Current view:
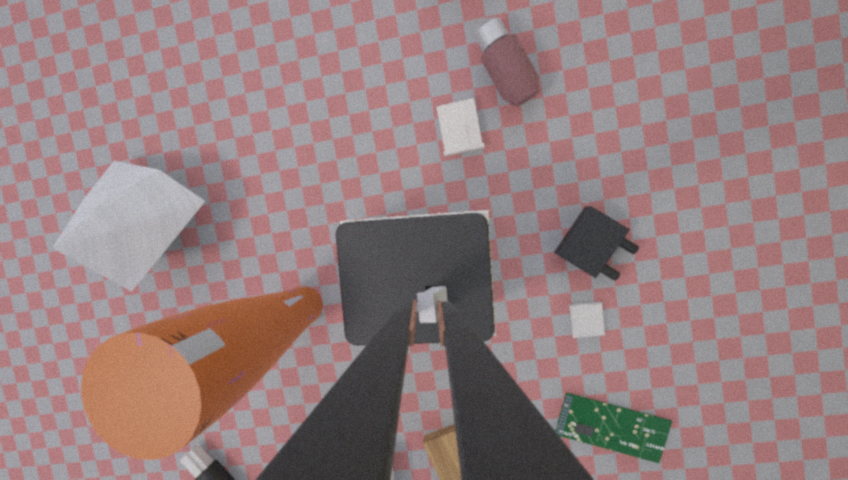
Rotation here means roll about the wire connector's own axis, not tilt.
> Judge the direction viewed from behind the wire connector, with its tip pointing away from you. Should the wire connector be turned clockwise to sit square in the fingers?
yes
